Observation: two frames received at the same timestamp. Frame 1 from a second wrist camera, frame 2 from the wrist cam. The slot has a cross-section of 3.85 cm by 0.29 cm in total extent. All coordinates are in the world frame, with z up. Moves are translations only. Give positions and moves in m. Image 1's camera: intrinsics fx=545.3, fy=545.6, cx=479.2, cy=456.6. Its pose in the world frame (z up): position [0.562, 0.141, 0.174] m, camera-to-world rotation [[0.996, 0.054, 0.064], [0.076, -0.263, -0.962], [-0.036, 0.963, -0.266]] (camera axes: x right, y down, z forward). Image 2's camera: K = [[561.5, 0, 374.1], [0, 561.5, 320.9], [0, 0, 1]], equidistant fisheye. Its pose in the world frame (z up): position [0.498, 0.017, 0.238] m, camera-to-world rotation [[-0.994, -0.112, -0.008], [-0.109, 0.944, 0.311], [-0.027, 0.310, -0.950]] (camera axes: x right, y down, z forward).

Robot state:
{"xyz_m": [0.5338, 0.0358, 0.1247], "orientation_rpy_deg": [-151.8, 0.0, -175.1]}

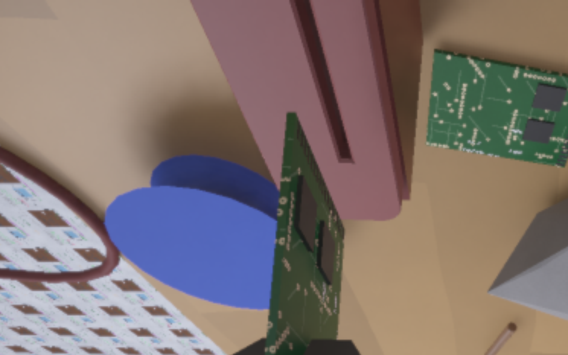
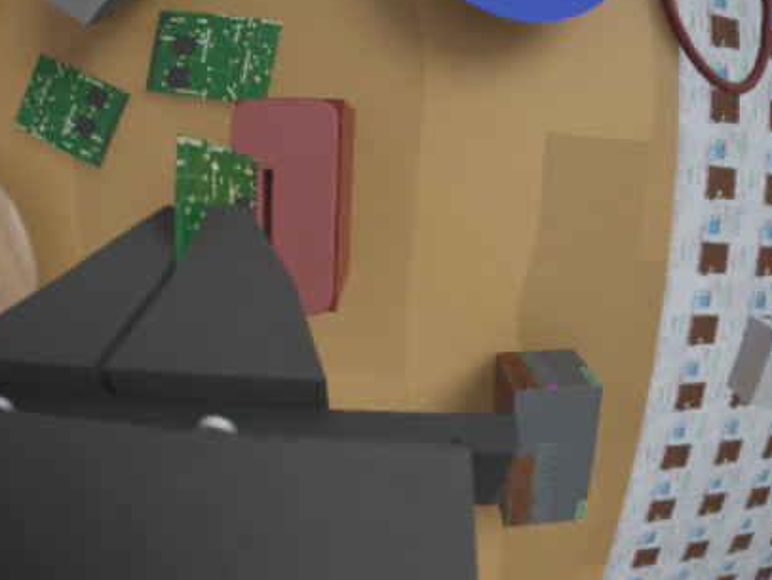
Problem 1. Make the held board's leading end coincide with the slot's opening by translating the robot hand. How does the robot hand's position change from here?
[0.0000, 0.0048, -0.0187]
